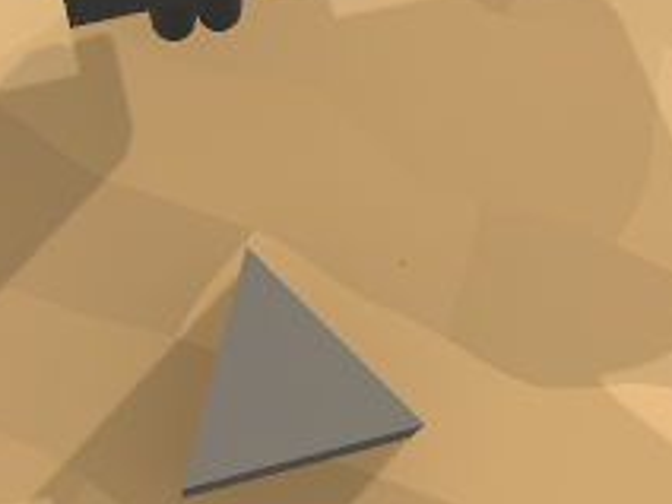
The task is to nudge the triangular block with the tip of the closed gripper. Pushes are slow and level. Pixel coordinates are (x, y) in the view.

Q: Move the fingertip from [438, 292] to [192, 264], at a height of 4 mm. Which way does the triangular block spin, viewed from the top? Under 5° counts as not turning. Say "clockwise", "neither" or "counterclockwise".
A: counterclockwise
